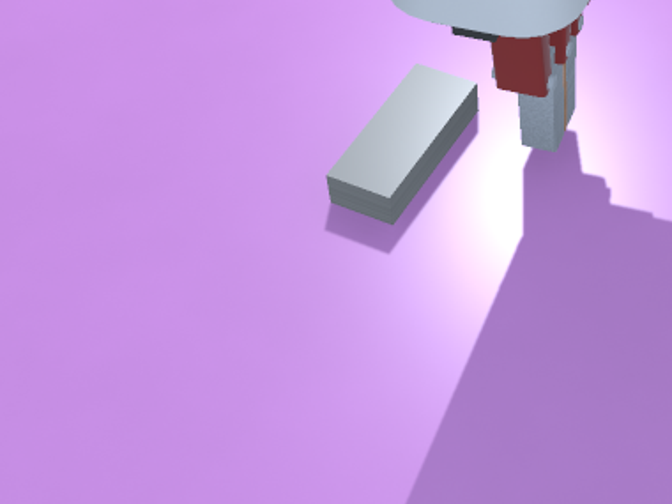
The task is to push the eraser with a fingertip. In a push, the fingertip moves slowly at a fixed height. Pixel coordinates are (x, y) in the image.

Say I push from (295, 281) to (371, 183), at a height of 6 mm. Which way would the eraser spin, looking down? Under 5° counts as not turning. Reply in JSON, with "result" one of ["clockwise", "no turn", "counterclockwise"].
{"result": "no turn"}
